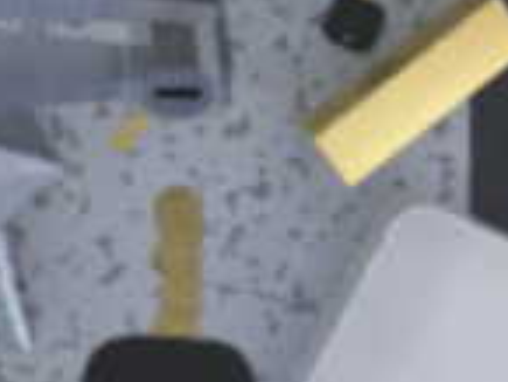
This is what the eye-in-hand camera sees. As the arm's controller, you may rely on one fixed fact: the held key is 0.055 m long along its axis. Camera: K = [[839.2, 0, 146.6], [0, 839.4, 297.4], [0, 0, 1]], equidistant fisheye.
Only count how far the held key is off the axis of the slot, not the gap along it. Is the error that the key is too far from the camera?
No

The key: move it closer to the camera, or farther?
Farther

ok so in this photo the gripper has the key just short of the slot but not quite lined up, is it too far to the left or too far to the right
too far to the left

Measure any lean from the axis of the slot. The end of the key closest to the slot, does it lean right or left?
It leans right.
